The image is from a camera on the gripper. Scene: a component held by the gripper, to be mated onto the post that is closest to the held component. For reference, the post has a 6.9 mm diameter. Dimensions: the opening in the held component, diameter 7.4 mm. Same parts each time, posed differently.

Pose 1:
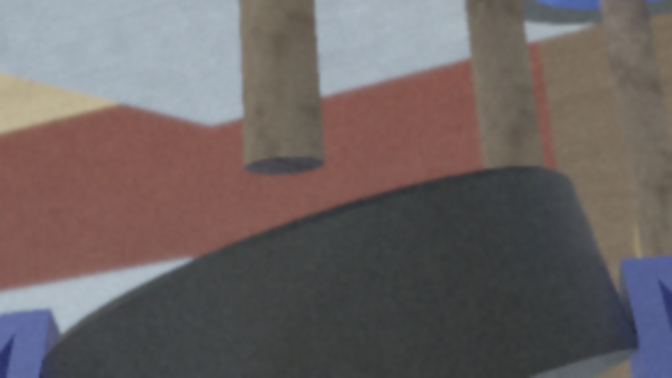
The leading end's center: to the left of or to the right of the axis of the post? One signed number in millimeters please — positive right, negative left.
+2
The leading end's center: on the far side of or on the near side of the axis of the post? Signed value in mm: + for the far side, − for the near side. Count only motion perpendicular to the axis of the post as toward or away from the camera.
-3

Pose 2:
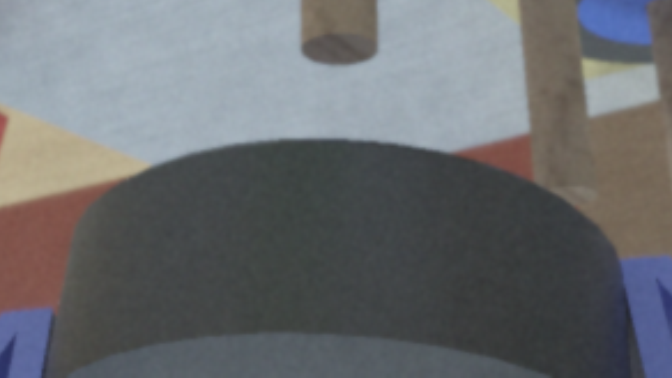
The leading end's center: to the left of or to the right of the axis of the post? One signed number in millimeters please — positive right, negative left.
0
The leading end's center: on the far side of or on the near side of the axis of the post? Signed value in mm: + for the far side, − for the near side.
+1

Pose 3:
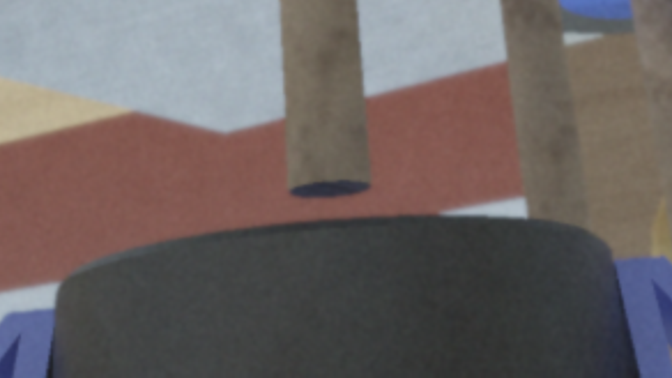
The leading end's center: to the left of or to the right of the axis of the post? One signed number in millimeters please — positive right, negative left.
0
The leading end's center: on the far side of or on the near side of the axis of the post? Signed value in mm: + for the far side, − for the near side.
0

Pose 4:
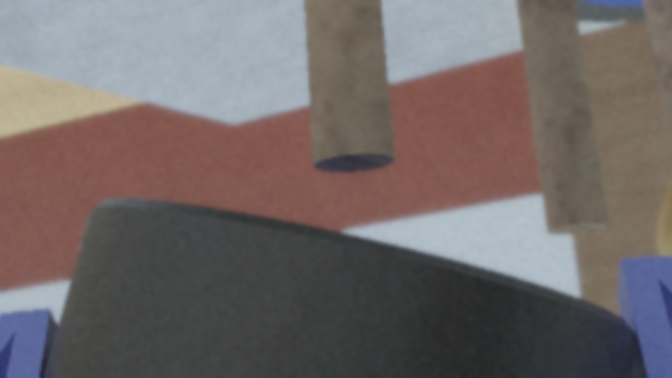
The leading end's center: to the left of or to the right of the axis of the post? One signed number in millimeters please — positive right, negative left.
0
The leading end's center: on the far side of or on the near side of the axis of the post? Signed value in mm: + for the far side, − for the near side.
-1

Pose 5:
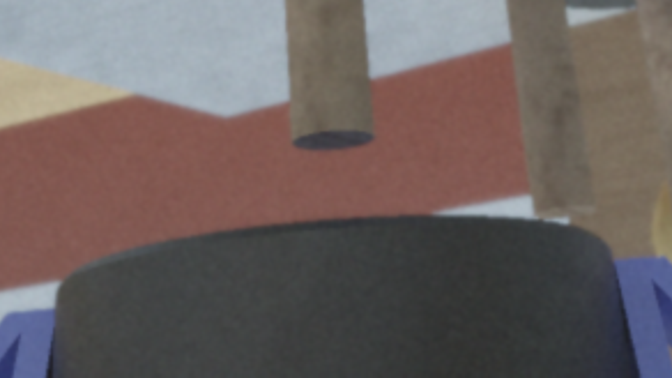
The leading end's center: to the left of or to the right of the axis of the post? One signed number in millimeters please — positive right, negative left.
-1
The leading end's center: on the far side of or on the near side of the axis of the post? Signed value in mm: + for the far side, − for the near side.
+2

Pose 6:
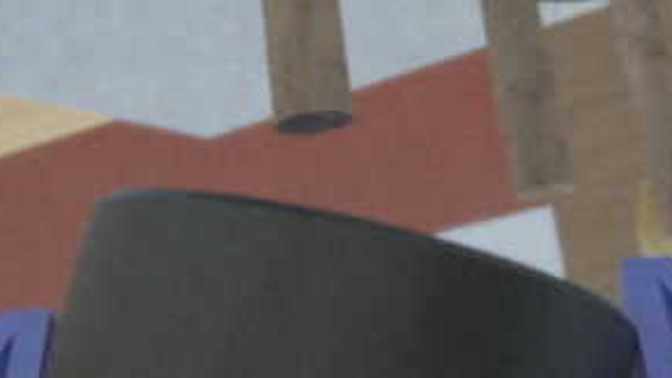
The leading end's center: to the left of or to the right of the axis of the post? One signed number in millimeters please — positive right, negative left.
+2
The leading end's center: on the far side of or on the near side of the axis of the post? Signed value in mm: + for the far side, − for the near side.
0

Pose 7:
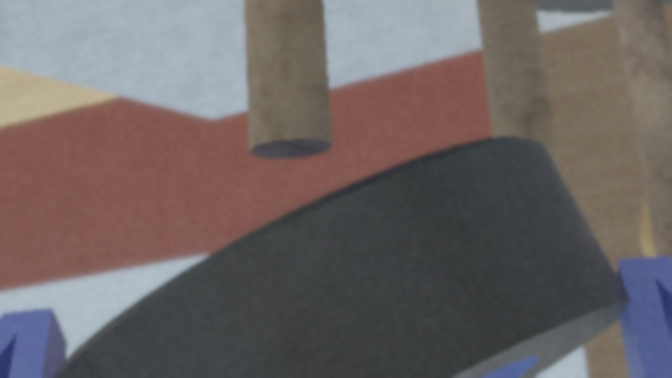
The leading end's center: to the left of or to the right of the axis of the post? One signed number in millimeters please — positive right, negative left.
0
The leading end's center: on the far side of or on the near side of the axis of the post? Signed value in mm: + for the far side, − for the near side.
+2
